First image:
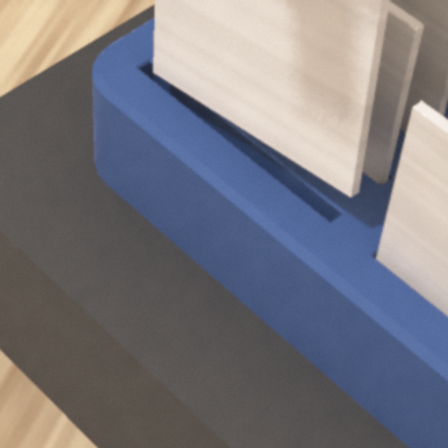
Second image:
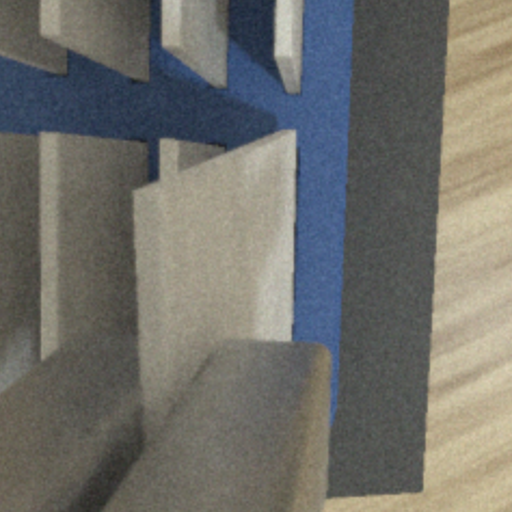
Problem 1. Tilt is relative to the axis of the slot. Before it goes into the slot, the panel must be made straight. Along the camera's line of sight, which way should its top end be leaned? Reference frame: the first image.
Toward the camera
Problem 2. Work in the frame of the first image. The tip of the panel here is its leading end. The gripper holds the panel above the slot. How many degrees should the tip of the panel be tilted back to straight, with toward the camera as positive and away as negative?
-10.7°
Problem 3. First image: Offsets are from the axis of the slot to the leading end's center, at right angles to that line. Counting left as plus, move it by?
3 mm
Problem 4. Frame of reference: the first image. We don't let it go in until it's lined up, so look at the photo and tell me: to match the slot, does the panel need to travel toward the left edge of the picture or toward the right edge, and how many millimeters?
Toward the left edge, 3 mm
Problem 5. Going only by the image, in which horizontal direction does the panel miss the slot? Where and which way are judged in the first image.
Rightward
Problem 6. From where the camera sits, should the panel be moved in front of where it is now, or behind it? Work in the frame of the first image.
behind
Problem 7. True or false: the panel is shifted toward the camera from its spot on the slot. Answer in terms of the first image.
True
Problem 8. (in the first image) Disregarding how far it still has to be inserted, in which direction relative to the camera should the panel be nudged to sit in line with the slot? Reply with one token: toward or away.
away
